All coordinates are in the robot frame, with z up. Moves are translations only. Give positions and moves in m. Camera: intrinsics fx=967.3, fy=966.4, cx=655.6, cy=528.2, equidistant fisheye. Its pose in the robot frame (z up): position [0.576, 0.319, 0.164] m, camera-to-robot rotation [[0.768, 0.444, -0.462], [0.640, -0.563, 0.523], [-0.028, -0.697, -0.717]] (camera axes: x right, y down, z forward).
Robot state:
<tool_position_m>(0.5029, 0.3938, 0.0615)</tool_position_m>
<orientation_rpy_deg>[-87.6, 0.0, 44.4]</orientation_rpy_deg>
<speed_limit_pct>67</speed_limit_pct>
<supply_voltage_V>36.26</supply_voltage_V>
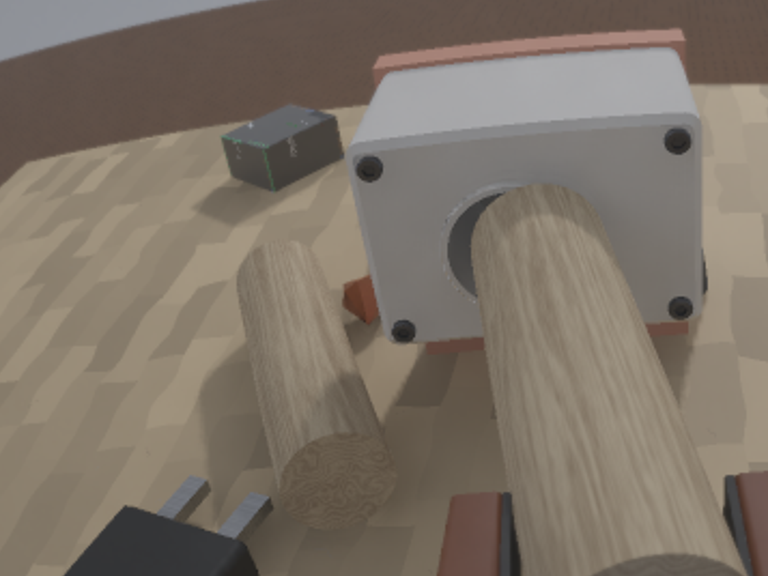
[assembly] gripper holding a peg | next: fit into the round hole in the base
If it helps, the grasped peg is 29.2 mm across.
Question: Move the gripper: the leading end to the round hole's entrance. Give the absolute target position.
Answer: (0.4973, 0.3916, 0.0590)
